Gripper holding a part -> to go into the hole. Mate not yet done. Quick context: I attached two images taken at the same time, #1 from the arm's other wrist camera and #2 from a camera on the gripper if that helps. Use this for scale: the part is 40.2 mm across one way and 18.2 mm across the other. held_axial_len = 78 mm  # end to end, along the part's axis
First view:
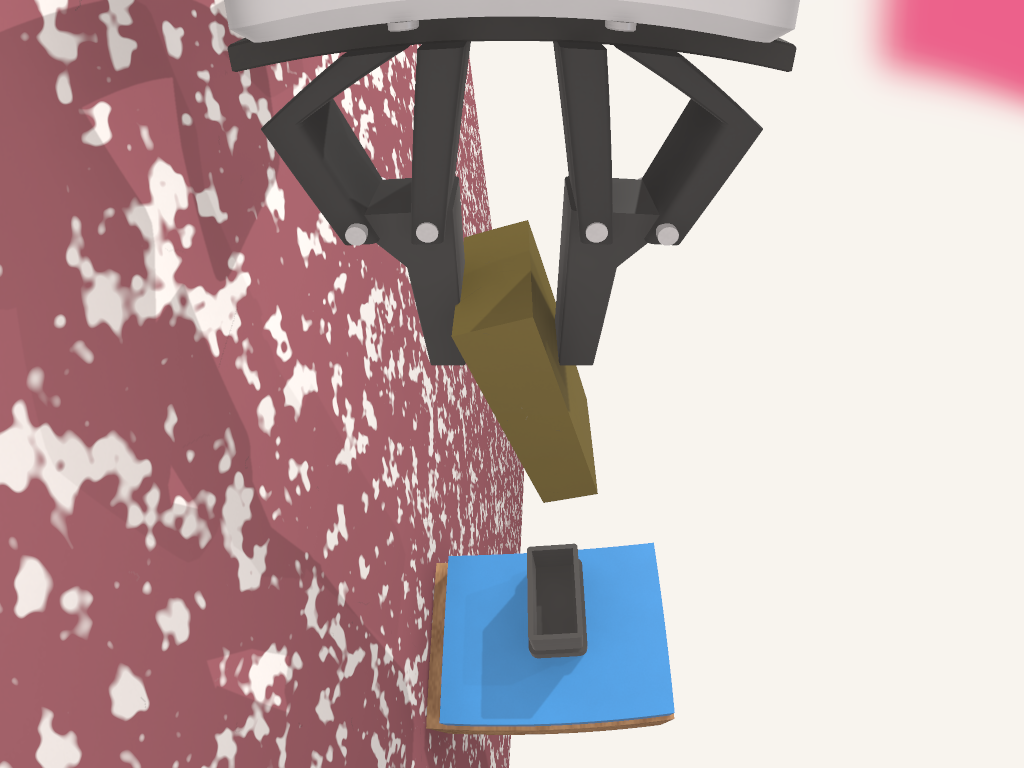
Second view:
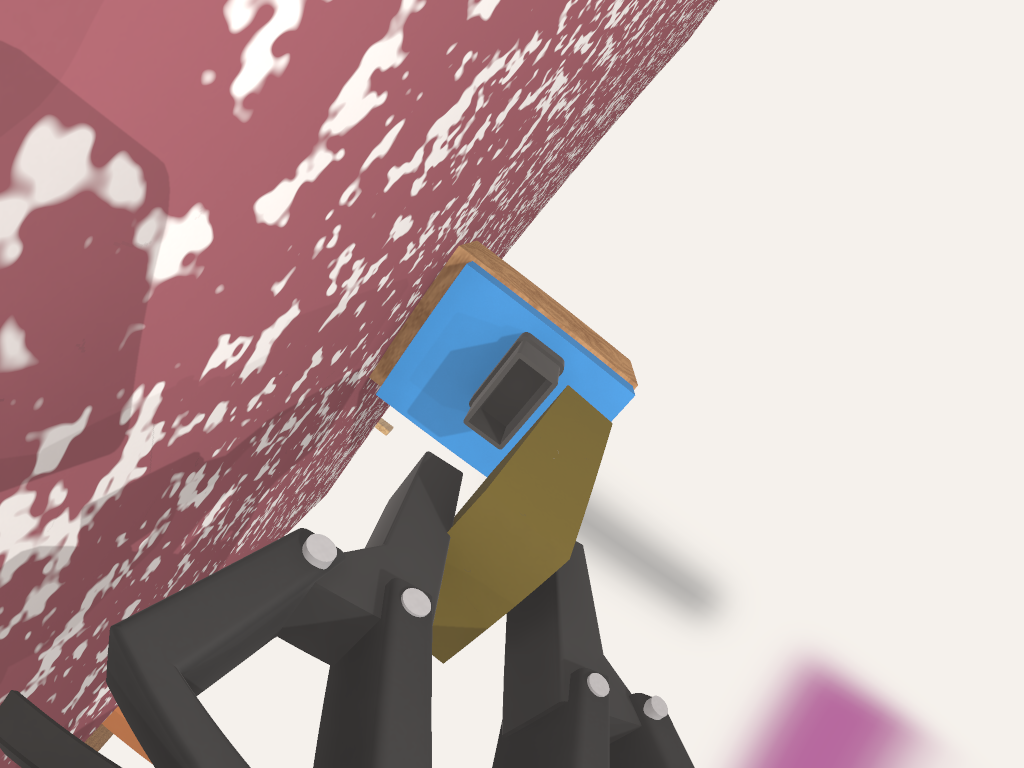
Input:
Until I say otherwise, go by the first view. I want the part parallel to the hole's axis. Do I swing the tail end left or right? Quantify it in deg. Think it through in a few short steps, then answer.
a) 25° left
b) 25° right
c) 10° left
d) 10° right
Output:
Tip at (566, 448)
50 mm back along its center line: (526, 350)
If it were straight, that would be at (558, 344)
The difference has a component of 32.2 px left
At about 3.63 px/mm, that's 32.2 / 3.63 = 8.9 mm
Its tail end leans asin(8.9 / 50) = 10° that way, so its tip points right
So: d

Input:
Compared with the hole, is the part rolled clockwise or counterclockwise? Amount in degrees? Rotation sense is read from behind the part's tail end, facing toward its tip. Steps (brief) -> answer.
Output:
Across its tip, its midline runs from (541, 452) to (592, 443)
Matched to the hole, that would run from (541, 452) to (592, 443)
So it's rolled about 0°
So: 0°

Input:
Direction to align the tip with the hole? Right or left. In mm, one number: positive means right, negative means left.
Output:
-11.1

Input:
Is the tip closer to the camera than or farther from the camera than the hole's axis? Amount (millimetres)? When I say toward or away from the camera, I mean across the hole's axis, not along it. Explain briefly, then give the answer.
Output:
The first view: tip at (566, 448), hole at (553, 590)
The second view: tip at (549, 448), hole at (509, 403)
Let g be the gap along the axis, d the offset away from the first view's camera, and s the offset to the right in the first view
s ≈ 11.1 mm
In the first view it looks 47.6 mm out along the axis: 0.32 g + 0.94 d - 0.07 s = 47.6
In the second view it looks 9.2 mm out along the axis: 0.39 g - 0.89 d + 0.24 s = 9.2
Solving: g = 75.5 mm, d = 25.8 mm
So: 25.8 mm farther
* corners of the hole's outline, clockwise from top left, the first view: (531, 550), (572, 548), (577, 632), (533, 635)
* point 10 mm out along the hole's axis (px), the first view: (552, 583)
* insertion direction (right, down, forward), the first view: [0.13, 0.66, 0.74]
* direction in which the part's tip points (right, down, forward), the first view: [0.30, 0.63, 0.71]
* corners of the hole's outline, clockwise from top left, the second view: (519, 358), (552, 383), (499, 444), (468, 421)
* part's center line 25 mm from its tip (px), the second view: (531, 479)
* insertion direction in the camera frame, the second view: [0.13, -0.33, 0.94]
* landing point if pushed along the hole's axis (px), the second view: (560, 375)
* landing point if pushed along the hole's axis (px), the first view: (572, 537)

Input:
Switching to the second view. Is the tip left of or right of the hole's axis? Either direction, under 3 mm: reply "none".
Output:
right
